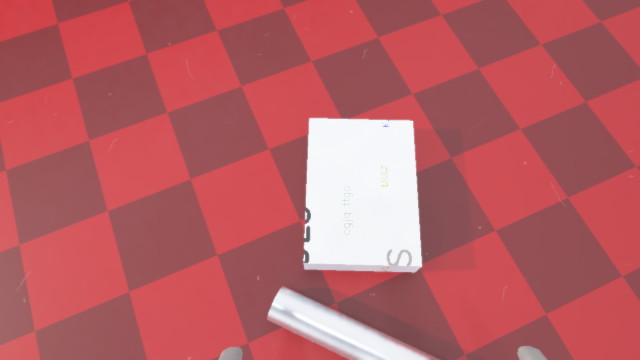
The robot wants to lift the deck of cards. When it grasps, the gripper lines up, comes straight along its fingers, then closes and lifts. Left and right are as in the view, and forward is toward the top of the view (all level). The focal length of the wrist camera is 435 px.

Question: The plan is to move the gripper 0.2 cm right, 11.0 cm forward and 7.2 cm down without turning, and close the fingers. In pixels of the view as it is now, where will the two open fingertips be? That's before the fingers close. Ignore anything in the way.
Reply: (283, 127) and (428, 127)

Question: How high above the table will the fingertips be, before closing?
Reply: 3.0 cm

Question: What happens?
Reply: The fingers miss it, and close on air.

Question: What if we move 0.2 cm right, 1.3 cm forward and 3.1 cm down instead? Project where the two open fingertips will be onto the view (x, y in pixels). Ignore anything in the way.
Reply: (264, 314) and (479, 314)

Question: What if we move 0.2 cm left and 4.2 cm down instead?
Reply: (254, 353) and (462, 352)

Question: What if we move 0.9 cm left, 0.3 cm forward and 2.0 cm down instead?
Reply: (224, 343) and (460, 342)
